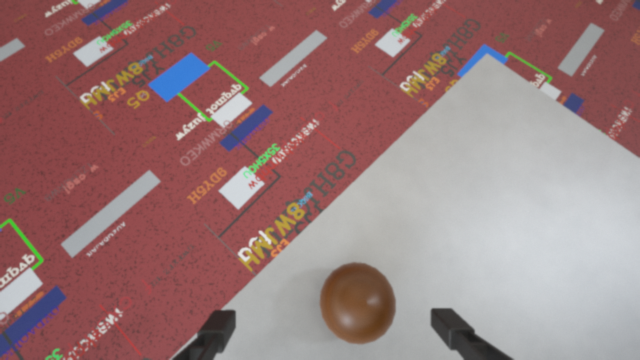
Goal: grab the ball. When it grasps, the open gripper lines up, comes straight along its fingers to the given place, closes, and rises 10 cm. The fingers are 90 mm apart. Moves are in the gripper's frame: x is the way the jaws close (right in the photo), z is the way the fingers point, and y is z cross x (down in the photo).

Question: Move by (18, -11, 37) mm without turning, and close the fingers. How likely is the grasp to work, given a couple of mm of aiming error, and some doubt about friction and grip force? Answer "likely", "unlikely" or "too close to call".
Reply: unlikely

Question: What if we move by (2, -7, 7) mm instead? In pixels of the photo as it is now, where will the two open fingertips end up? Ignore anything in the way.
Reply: (244, 296) and (427, 295)

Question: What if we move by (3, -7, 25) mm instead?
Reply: (254, 285) and (417, 284)
